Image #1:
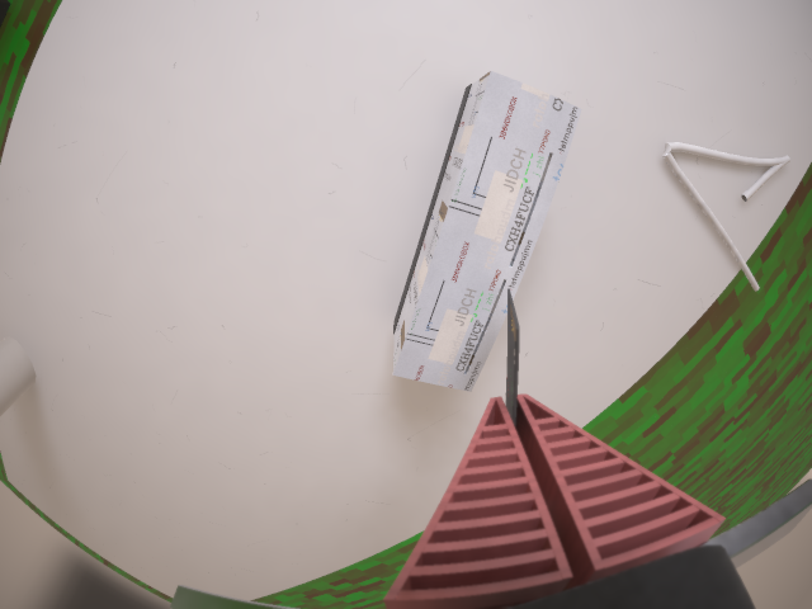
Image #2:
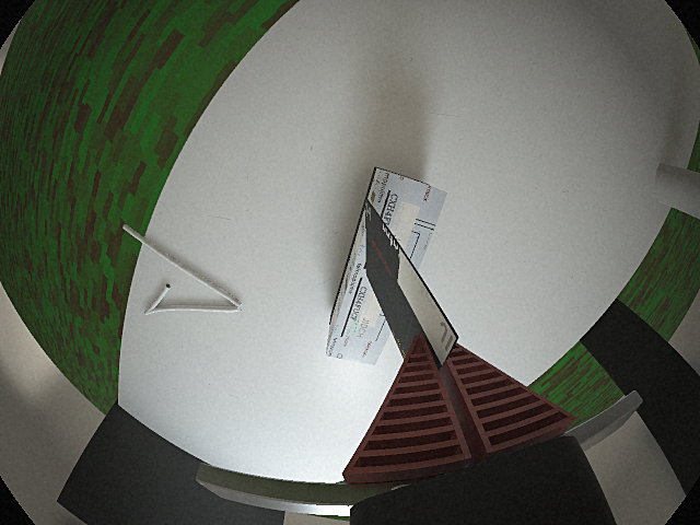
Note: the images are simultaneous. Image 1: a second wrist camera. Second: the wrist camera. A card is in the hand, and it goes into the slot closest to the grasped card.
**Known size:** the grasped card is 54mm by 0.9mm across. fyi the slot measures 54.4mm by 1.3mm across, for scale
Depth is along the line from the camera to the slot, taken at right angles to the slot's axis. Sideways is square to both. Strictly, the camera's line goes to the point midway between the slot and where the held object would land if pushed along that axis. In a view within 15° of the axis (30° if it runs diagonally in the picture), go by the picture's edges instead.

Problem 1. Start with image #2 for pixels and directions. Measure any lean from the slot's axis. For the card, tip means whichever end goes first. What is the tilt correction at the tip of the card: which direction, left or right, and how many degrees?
Right, 11°

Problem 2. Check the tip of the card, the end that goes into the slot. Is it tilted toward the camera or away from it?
Toward the camera

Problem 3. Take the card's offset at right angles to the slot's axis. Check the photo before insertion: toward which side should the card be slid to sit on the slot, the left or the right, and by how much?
The right, 7.3 mm

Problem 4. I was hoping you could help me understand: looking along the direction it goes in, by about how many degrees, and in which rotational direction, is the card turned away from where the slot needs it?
20° counterclockwise

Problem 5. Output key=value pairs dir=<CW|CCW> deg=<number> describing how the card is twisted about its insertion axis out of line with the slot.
dir=CCW deg=20
